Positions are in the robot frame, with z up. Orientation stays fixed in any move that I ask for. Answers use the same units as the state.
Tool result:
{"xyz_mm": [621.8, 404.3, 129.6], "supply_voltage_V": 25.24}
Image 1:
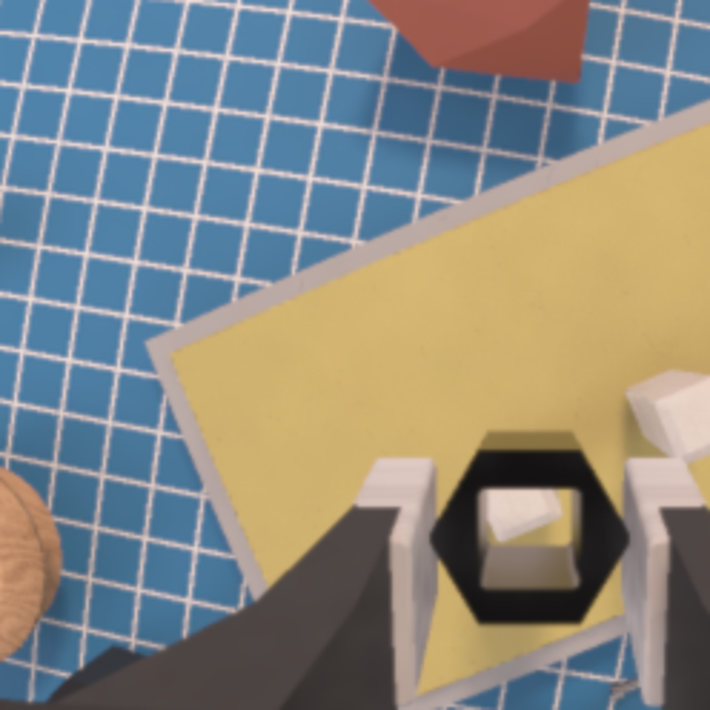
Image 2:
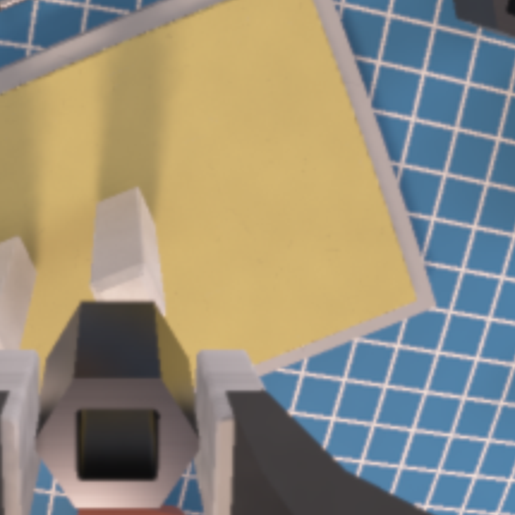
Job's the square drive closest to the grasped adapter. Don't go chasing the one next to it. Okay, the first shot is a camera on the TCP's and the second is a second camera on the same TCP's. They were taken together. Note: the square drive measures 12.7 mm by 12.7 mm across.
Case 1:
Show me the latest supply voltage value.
25.24 V
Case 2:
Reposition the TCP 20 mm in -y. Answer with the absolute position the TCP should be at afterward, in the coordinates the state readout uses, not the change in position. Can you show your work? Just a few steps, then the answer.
Now at [621.8, 404.3, 129.6]
Move by [0.0, -20.0, 0.0]
x: 621.8 + 0.0 = 621.8
y: 404.3 - 20.0 = 384.3
z: 129.6 + 0.0 = 129.6
Final answer: [621.8, 384.3, 129.6]
